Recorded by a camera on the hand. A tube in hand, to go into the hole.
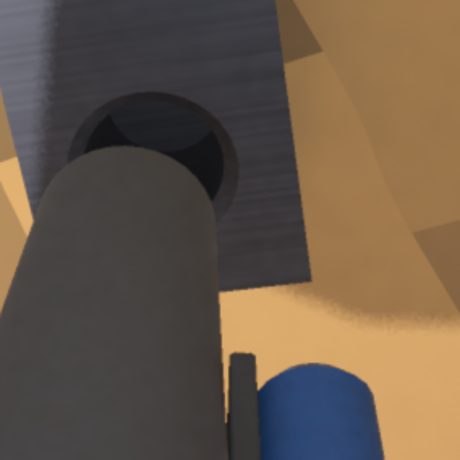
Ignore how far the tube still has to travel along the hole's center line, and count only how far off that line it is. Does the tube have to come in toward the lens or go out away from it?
out
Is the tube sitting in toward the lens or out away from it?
in
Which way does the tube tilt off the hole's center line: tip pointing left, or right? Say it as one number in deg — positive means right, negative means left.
-1
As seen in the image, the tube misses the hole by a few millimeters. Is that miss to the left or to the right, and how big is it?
To the left, 2.0 mm
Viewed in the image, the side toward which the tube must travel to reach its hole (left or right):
Right
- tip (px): (126, 227)
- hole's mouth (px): (152, 172)
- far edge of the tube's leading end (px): (113, 302)
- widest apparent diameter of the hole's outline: 143 px
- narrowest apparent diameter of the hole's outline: 128 px
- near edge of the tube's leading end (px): (140, 147)
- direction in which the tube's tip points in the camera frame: [0.02, -0.33, 0.94]
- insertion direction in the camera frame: [0.05, -0.33, 0.94]
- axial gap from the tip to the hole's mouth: 23.5 mm
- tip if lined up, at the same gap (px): (137, 267)
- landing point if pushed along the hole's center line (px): (143, 139)
